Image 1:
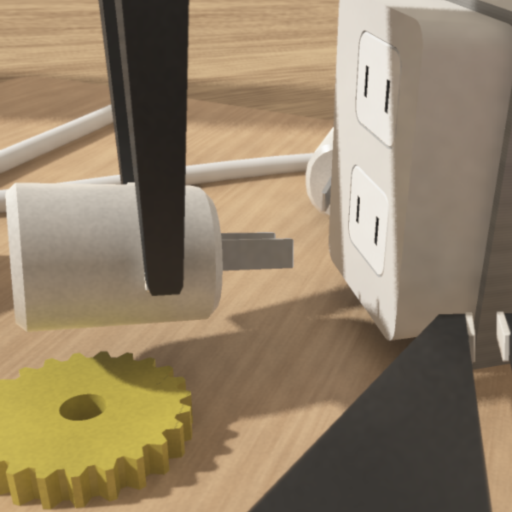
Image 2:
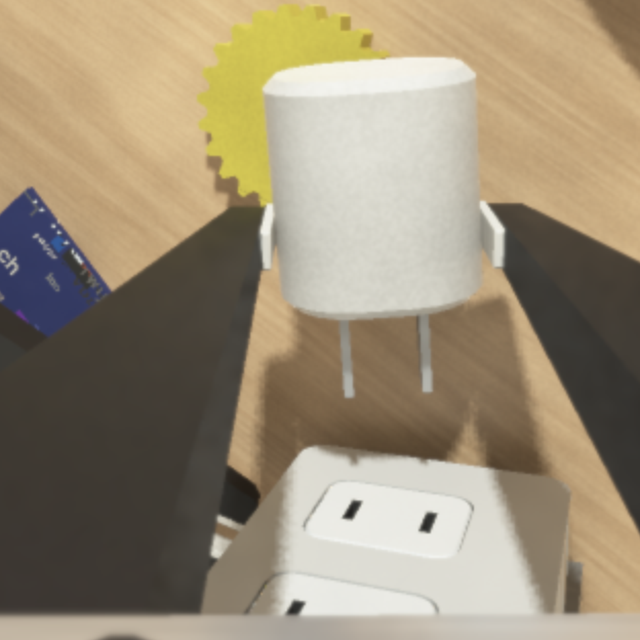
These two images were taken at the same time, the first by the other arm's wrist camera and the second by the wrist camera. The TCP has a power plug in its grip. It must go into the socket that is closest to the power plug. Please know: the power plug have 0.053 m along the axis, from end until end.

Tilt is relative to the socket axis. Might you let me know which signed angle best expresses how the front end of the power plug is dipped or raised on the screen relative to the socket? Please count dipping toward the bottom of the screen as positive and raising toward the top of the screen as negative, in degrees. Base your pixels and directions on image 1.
+3°
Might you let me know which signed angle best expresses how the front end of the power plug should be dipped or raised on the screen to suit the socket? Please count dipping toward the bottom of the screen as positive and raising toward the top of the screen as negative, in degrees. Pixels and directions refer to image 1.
-3°
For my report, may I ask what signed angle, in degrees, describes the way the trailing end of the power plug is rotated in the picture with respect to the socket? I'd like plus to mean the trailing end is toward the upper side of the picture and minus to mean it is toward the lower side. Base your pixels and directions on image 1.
+3°
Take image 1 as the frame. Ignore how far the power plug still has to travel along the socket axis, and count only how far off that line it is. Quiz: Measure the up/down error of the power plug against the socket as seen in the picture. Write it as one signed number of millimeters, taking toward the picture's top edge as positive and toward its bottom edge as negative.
-5.3 mm
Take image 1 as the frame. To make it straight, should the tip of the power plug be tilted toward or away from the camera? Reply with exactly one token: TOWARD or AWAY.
TOWARD
